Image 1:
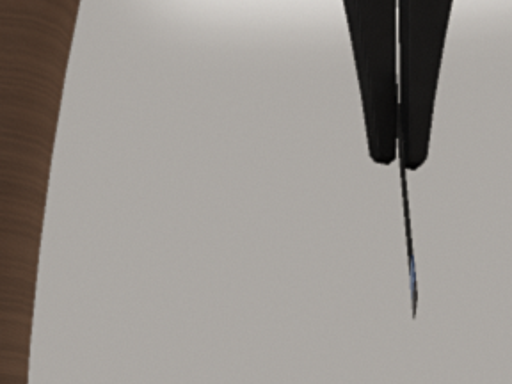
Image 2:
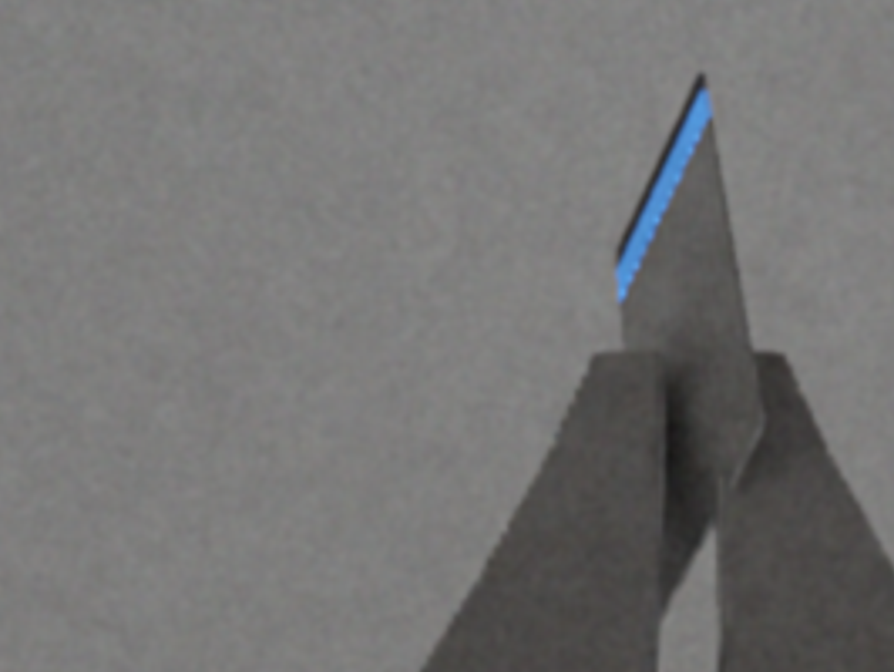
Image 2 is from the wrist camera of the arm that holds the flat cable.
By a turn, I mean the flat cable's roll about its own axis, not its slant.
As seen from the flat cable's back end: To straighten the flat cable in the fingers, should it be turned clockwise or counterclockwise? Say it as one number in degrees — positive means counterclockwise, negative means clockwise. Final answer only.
24
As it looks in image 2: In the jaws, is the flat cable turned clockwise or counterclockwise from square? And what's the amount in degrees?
24° clockwise
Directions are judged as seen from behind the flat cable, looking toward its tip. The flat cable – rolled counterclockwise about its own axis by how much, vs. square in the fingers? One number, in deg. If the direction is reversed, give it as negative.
-24
